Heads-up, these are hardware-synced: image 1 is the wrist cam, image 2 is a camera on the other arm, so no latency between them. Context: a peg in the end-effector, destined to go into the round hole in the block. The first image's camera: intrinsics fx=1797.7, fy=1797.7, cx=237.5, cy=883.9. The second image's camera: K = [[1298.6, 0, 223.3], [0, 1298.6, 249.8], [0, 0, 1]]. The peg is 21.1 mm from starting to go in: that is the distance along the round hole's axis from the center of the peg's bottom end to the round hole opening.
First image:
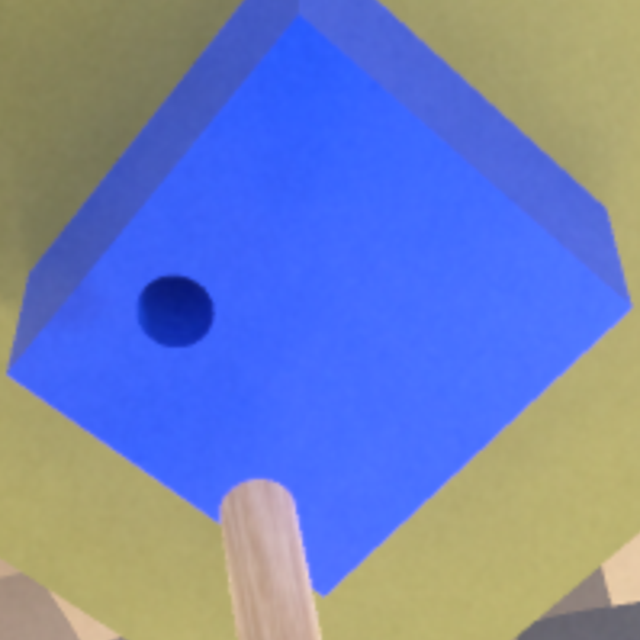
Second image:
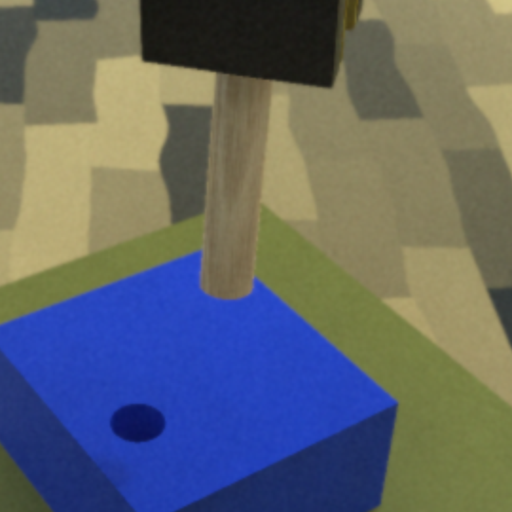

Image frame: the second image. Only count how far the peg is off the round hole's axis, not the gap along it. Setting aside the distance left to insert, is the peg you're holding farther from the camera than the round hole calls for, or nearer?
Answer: Farther
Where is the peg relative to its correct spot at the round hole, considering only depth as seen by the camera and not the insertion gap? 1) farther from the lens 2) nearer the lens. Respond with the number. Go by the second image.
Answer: 1
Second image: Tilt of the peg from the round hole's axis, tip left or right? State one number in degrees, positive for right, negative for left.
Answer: -1
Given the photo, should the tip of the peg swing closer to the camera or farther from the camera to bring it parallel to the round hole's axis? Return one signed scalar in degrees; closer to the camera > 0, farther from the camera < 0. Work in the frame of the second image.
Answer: -6
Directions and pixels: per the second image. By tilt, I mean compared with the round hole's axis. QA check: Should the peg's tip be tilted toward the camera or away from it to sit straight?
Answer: The tip should be tilted 6° away from the camera.
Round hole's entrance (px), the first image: (175, 312)
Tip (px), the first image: (257, 512)
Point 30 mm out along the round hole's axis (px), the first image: (158, 476)
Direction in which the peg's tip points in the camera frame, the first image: [-0.09, -0.71, 0.70]
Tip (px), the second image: (226, 285)
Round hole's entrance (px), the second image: (137, 422)
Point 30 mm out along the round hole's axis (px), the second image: (140, 255)
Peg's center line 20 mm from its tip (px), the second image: (237, 155)
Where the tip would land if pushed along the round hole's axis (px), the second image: (218, 397)
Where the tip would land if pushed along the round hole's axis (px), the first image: (260, 398)
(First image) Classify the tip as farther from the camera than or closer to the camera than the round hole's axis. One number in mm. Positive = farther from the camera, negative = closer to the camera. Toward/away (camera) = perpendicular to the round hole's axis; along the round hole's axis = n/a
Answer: 9.1
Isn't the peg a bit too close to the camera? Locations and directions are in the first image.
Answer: No
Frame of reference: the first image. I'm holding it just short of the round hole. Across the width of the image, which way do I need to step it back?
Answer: To the left.
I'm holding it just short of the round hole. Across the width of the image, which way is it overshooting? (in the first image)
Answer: To the right.
